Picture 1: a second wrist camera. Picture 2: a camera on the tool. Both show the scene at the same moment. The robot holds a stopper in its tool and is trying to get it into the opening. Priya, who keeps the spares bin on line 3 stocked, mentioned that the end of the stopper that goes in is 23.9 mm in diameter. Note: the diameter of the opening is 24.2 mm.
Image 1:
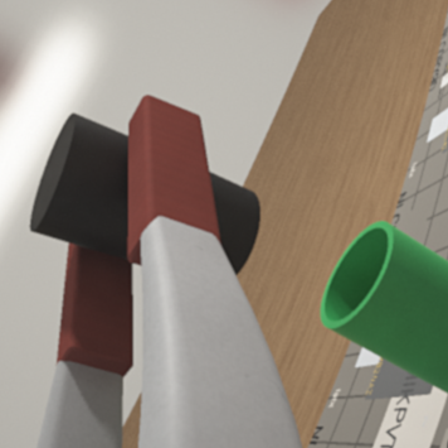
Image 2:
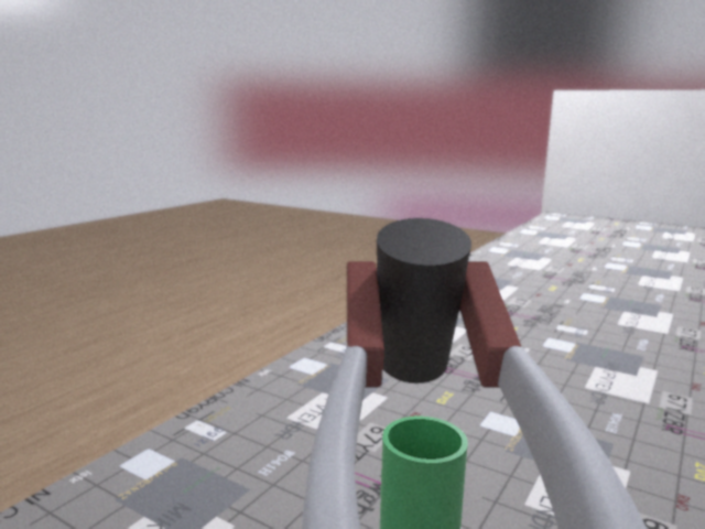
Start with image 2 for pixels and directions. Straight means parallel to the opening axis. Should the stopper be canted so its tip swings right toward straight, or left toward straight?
Right
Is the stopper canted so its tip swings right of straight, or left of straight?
Left
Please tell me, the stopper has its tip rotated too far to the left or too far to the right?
Too far to the left.
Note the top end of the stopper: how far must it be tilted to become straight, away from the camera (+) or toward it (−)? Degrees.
17.0°
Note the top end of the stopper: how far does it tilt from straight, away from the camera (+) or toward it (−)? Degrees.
-17.0°
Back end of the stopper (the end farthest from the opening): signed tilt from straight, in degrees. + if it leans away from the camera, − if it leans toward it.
-17.0°
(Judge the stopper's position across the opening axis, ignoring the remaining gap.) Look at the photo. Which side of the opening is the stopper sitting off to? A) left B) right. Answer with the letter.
A
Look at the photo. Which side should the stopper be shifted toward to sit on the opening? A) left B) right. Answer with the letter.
B
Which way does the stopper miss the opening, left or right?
left
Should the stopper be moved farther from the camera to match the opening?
Yes
